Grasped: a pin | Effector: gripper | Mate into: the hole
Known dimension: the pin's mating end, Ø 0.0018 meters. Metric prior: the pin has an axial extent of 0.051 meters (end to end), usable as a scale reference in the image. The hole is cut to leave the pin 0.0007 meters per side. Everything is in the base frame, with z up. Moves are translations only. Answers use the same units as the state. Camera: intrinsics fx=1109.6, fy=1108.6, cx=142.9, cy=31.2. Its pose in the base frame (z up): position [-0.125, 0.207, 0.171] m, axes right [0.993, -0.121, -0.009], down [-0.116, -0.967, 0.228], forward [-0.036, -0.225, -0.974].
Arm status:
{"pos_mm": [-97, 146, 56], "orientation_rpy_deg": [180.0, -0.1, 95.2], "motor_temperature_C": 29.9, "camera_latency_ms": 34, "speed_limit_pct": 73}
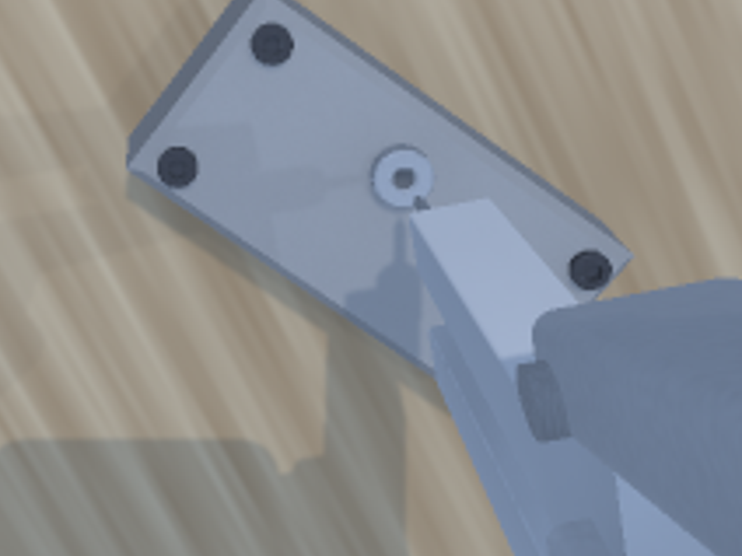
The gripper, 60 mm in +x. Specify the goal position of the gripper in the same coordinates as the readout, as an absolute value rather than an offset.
[-37, 146, 56]
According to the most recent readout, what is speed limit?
73%
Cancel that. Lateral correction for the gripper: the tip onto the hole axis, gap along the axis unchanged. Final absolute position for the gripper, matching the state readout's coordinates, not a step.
[-97, 146, 56]
